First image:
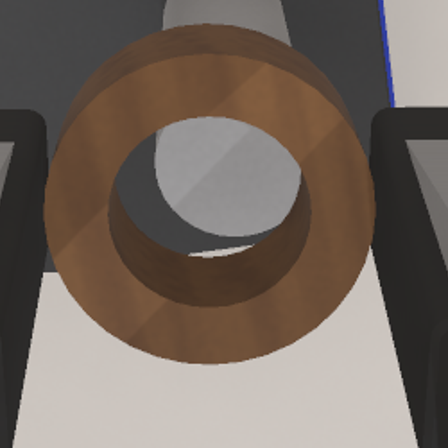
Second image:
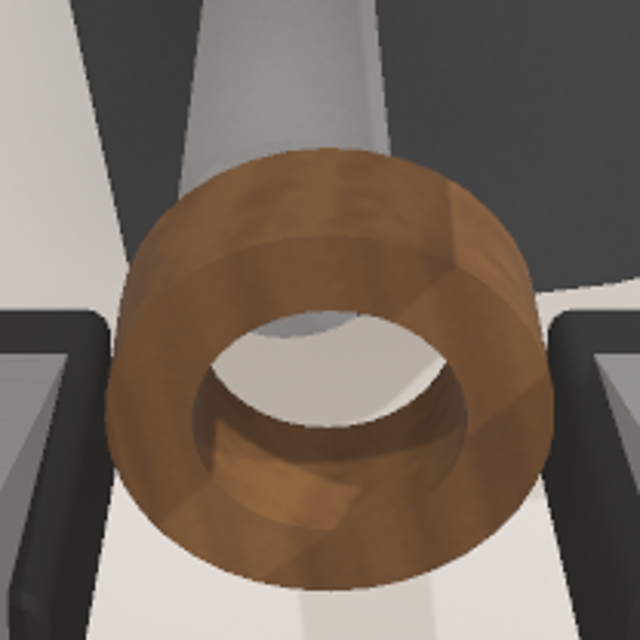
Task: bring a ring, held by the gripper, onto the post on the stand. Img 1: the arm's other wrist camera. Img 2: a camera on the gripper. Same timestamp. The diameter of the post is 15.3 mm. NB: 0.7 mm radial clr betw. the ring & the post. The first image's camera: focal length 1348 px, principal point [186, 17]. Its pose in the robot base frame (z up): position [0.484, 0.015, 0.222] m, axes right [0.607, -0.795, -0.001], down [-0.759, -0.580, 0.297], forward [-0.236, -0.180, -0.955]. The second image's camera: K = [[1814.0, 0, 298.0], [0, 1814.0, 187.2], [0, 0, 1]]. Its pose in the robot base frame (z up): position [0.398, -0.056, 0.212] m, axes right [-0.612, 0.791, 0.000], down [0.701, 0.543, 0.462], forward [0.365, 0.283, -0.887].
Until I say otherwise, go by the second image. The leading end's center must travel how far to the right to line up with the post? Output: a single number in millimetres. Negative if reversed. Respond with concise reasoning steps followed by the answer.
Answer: Leading end at [327, 326], post at [286, 242]
Gap along the axis ≈ 6.9 mm
Pushed straight on, it lands at [326, 272]
Its miss has a component of 39.9 px to the right
Scale that way ≈ 14.59 px/mm
Offset = 39.9 / 14.59 = 2.7 mm
So: -2.7
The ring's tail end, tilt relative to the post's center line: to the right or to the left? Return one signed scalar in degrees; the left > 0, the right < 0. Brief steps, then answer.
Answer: Leading end at [327, 326]
10 mm back along its center line: [329, 421]
If it were straight, that would be at [329, 413]
The difference has a component of 0.3 px to the left
At about 16.49 px/mm, that's 0.3 / 16.49 = 0.0 mm
Its tail end leans asin(0.0 / 10) = 0° that way
So: 0
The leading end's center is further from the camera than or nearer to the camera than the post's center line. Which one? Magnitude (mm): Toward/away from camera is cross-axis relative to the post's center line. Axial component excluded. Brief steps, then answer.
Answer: The second image: leading end at [327, 326], post at [286, 242]
The first image: leading end at [207, 170], post at [235, 163]
Let g be the gap along the axis, d the offset away from the second image's camera, and s the offset to the right in the second image
s ≈ 2.7 mm
In the second image it looks 5.4 mm out along the axis: 0.49 g + 0.87 d - 0.02 s = 5.4
In the first image it looks 0.4 mm out along the axis: 0.4 g - 0.91 d - 0.07 s = 0.4
Solving: g = 6.9 mm, d = 2.4 mm
So: further, 2.4 mm
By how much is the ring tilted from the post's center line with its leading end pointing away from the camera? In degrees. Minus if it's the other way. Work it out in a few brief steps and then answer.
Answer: If it were straight, the ring would be seen about 32° from end-on
It's seen about 35° from end-on
Its tail end leans 35 - 32 = 3° further from the camera, so its leading end points nearer to the camera
So: -3
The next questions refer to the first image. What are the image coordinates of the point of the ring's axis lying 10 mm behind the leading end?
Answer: [209, 212]
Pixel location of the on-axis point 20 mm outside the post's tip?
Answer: [244, 262]
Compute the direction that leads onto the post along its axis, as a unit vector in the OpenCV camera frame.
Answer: [0.00, -0.30, 0.95]
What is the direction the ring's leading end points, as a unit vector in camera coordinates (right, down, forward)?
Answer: [0.00, -0.24, 0.97]
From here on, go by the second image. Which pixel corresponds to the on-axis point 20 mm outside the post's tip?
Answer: [283, 409]
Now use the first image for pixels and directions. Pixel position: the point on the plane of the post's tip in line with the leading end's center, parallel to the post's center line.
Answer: [206, 140]
